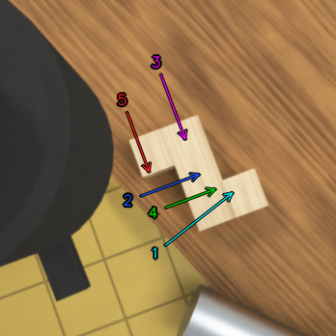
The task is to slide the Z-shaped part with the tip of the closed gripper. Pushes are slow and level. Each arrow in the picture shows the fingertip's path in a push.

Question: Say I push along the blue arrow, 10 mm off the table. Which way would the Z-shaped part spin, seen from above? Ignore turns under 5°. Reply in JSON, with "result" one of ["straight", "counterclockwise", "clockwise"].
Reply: {"result": "straight"}
